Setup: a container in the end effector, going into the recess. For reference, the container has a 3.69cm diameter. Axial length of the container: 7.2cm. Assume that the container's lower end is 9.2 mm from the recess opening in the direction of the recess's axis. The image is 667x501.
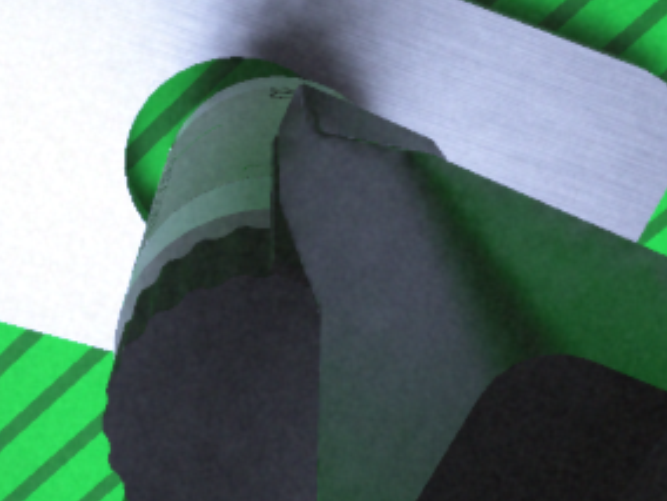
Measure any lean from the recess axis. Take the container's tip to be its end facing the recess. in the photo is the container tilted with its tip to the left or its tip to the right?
right

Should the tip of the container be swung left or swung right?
It should be swung left.

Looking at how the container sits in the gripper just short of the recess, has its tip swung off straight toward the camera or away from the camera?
Its tip has swung 3.1° away from the camera.

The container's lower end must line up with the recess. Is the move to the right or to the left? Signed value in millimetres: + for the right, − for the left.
-6

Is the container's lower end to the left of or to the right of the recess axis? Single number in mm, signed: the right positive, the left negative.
+6
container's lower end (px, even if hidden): (277, 184)
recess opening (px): (236, 166)
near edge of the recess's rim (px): (215, 58)
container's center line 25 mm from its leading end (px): (278, 245)
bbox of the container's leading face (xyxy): [177, 86, 378, 275]
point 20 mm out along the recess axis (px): (242, 213)
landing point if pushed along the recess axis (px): (273, 164)
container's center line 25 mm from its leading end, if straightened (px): (293, 251)
